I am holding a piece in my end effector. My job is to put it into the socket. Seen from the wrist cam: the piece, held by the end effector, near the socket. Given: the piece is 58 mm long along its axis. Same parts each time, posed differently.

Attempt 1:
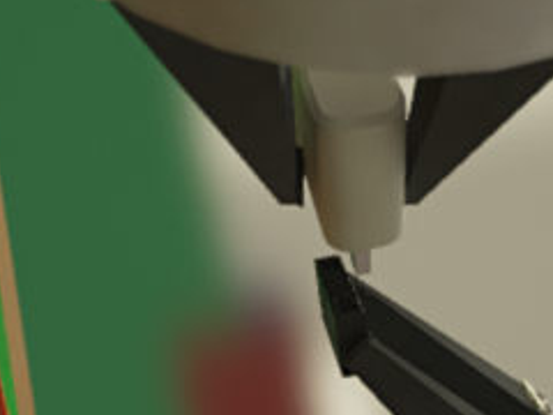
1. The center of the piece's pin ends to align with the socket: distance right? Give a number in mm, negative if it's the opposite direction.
-5.1

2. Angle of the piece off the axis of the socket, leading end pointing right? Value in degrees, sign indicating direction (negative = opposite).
-2

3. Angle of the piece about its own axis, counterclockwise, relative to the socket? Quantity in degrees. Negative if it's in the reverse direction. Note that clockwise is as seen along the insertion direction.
+1

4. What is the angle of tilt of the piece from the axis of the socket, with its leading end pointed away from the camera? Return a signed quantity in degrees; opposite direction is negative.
+21

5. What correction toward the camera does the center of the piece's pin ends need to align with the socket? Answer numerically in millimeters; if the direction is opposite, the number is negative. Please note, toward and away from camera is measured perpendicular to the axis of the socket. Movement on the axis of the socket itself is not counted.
-15.7

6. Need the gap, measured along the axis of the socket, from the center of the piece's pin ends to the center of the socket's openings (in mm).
24.4

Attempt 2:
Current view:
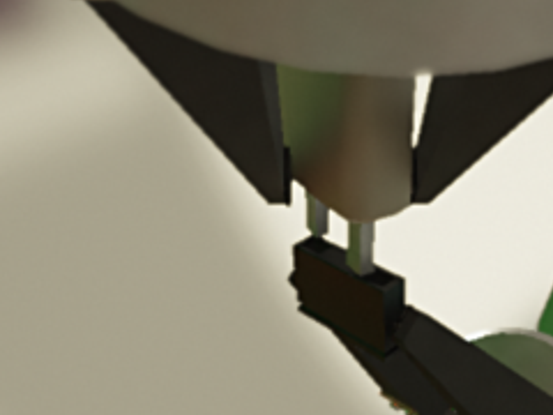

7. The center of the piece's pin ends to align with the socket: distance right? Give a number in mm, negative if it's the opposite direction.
+2.0

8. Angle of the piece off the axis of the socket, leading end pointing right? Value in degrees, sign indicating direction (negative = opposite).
-4

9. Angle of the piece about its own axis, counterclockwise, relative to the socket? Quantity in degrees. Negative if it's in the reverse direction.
-15

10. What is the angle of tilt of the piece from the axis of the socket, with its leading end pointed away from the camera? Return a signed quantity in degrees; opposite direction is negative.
-4

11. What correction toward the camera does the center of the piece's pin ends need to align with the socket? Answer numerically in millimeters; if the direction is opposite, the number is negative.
+3.4

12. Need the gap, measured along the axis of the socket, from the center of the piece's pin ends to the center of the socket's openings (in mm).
0.8

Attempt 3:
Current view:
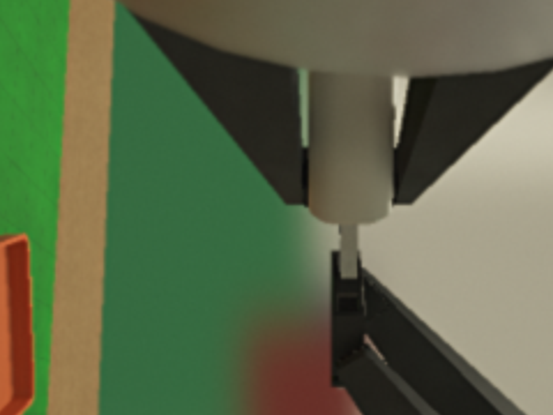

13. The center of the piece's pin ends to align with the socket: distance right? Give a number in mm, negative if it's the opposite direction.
0.0

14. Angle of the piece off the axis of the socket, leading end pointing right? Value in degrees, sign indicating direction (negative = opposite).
0

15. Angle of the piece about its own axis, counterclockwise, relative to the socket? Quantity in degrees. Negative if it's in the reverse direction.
0

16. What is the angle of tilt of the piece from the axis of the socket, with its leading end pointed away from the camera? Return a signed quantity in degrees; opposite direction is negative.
0

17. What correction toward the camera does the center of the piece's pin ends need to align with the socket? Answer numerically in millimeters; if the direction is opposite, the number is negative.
0.0

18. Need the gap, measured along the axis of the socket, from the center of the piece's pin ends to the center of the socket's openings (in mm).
8.8

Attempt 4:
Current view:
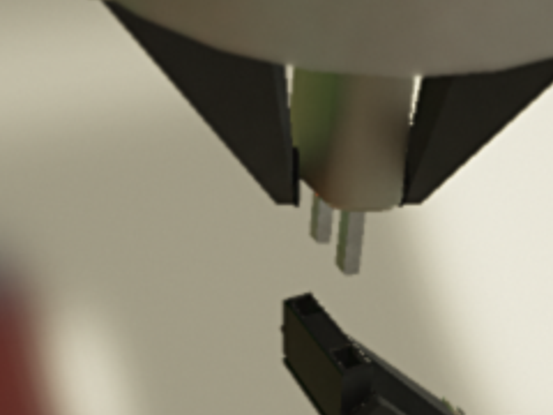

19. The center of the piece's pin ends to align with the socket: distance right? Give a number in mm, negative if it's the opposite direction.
-0.8

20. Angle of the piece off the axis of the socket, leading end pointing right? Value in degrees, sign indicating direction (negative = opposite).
-2

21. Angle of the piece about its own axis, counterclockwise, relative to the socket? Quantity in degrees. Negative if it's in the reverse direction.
-11

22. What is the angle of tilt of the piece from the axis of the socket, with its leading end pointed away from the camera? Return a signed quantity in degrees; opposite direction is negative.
-14

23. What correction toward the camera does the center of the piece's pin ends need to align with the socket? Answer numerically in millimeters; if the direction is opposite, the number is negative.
+12.0

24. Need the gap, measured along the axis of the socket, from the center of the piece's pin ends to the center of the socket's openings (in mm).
14.7
